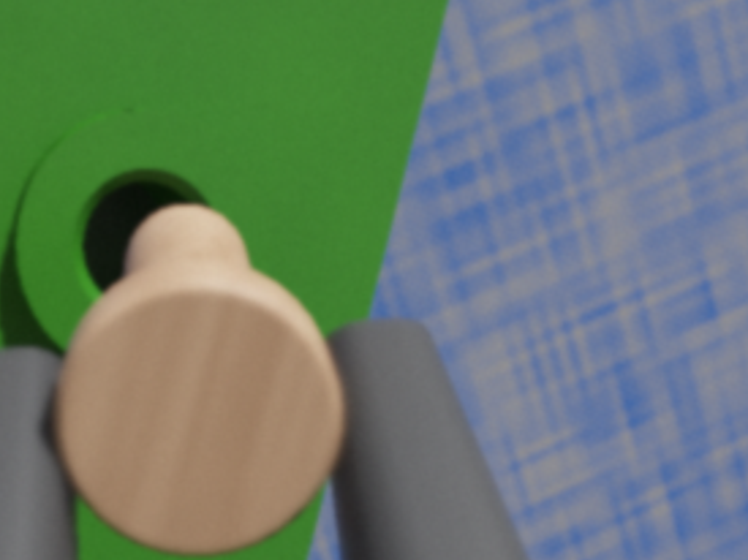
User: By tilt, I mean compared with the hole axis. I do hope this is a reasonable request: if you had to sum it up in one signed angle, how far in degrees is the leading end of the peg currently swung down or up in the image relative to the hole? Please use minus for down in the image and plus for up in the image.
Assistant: +6°
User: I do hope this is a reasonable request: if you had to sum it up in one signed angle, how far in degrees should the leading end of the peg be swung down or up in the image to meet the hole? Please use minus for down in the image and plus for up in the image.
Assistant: -6°
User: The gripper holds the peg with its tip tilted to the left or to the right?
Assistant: The tip is tilted to the right.
